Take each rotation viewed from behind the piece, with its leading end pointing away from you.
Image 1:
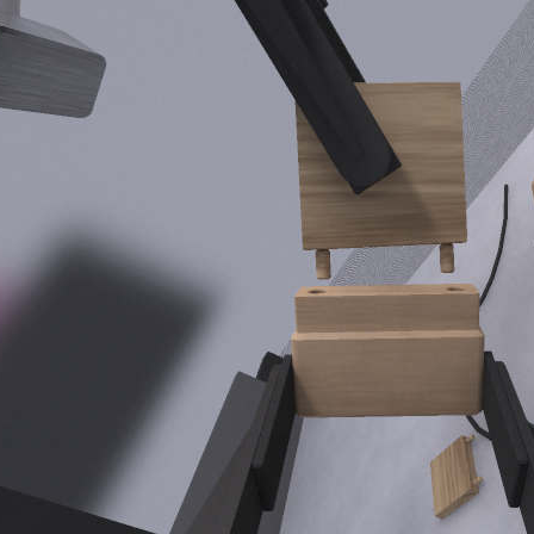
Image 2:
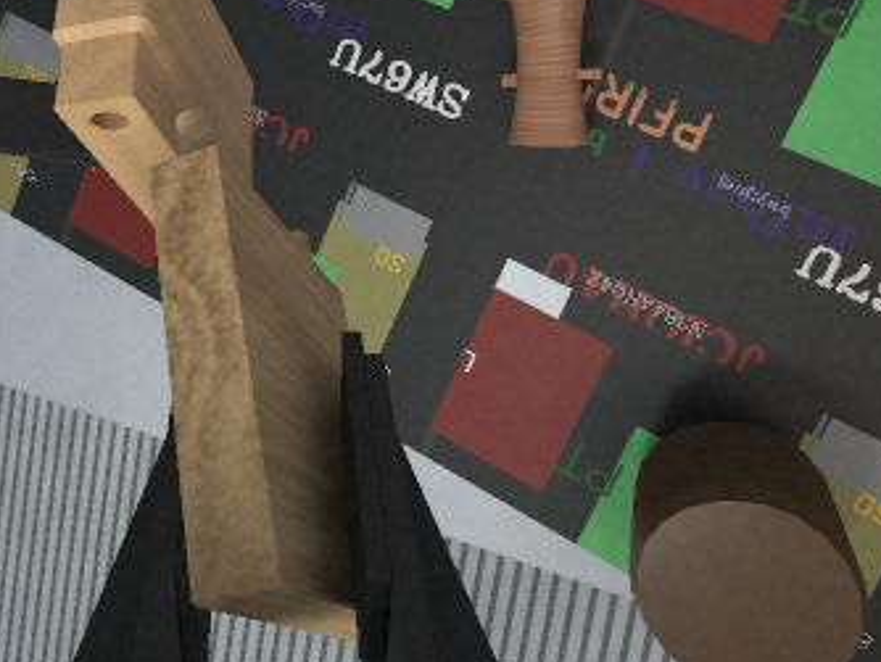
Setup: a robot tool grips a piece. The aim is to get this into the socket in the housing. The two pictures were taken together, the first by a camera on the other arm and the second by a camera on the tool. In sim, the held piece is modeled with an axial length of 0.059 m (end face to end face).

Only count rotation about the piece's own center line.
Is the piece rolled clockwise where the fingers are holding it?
no
